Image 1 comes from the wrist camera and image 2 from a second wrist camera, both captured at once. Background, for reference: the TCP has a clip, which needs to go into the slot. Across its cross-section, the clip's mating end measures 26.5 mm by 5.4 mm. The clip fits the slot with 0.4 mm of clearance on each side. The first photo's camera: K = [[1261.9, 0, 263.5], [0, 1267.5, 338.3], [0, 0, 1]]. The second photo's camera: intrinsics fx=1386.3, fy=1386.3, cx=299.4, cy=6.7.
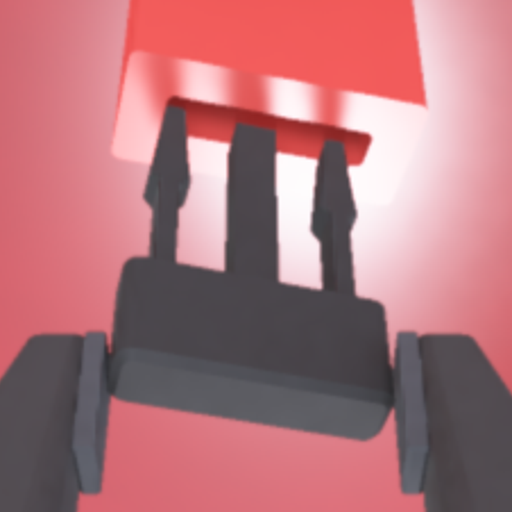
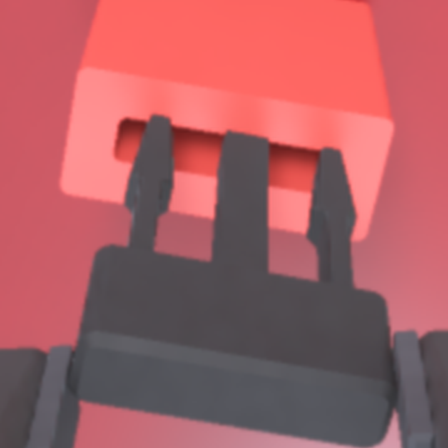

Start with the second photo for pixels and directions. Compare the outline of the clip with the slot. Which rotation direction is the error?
Clockwise
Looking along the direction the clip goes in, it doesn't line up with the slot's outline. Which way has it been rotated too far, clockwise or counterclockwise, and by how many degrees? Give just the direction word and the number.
clockwise 1.5
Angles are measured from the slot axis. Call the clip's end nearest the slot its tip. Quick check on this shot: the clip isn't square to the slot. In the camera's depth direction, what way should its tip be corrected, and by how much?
Away from the camera, 2.7°
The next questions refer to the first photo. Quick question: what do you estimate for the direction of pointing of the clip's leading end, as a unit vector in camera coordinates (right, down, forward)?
[-0.01, -0.72, 0.69]
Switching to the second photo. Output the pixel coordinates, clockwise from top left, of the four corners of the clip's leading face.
[150, 112], [343, 149], [332, 186], [142, 150]
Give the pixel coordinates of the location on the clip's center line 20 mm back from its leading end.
[239, 244]
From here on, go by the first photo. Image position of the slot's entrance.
[267, 132]
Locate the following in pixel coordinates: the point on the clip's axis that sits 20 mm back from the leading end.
[251, 244]
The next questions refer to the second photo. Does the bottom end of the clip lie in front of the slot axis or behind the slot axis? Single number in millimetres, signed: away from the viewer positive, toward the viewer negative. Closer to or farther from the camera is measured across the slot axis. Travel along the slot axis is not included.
-1.2
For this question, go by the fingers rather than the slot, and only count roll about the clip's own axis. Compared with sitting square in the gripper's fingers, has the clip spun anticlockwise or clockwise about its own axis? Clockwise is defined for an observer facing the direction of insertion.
Clockwise
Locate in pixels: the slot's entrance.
[226, 156]
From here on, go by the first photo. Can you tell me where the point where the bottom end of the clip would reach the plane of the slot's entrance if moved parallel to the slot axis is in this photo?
[251, 138]
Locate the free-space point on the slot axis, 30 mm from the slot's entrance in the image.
[268, 303]
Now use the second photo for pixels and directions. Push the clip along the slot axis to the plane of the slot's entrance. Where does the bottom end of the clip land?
[243, 148]
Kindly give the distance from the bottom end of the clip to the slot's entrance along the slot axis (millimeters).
0.3
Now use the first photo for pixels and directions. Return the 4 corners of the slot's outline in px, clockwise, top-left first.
[168, 94], [375, 133], [361, 169], [159, 131]
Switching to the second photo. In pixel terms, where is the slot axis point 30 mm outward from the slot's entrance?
[218, 296]
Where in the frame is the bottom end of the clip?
[243, 149]
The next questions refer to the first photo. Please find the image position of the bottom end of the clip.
[251, 140]
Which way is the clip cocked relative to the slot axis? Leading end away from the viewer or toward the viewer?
Away
